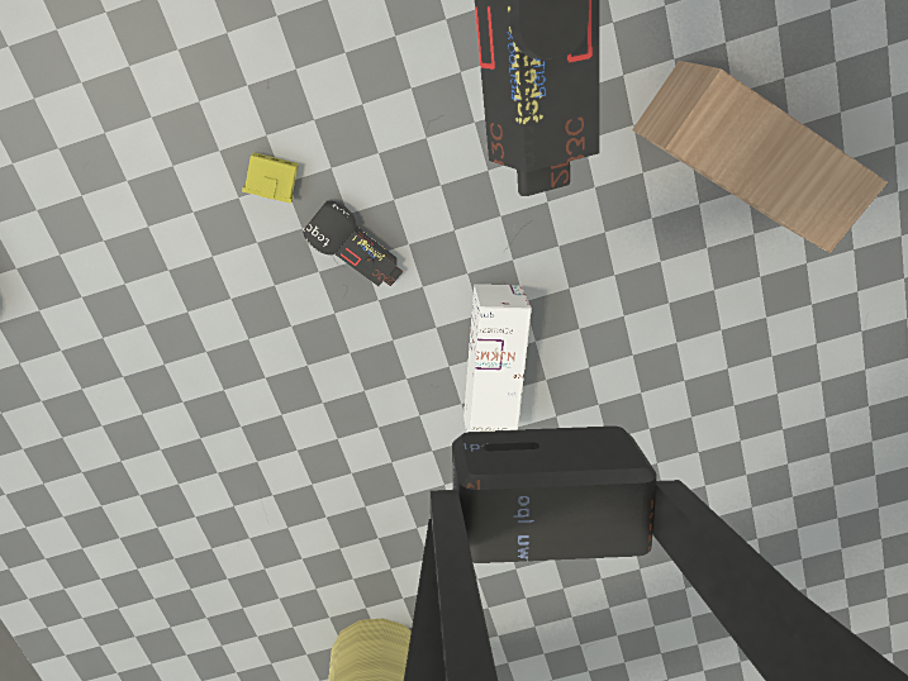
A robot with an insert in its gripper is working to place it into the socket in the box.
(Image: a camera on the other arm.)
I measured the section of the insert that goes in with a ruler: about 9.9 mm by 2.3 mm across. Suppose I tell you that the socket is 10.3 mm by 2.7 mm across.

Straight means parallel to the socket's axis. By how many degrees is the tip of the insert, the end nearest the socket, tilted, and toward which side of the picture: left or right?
3.8° to the right
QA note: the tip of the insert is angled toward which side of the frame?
Right
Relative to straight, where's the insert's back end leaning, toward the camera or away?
It's leaning toward the camera.
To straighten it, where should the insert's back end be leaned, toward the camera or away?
It should be leaned away from the camera.
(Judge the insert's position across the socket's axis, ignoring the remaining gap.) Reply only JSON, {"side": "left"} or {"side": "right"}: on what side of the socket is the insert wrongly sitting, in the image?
{"side": "right"}
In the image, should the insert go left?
Yes
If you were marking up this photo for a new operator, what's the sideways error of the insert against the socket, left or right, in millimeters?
Right, 5 mm
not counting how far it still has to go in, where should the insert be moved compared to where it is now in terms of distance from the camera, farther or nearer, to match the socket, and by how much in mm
nearer, 4 mm
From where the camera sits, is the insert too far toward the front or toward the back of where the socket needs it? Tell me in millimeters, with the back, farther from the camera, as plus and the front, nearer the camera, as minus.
+4 mm
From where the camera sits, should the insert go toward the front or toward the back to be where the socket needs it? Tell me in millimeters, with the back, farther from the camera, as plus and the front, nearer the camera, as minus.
-4 mm
